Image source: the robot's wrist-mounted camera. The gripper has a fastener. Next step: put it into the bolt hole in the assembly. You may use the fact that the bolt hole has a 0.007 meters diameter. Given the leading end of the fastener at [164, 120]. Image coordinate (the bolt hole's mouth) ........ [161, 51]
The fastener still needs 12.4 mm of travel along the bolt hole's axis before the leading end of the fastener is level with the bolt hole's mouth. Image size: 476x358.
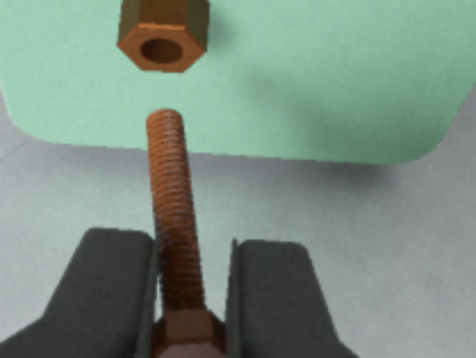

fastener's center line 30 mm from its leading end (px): [181, 284]
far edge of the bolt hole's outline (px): [160, 63]
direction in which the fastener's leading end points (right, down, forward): [-0.09, -0.76, 0.64]
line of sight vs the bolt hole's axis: 55°
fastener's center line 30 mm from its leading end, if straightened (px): [148, 308]
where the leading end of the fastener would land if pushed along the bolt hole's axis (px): [169, 53]
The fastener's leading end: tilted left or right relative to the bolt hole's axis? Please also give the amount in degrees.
left, 8°
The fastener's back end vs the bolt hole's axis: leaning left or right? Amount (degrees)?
right, 8°
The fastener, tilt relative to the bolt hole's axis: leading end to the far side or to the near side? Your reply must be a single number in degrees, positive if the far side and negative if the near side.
14
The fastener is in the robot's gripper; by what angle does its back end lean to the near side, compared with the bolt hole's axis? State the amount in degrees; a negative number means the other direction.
14
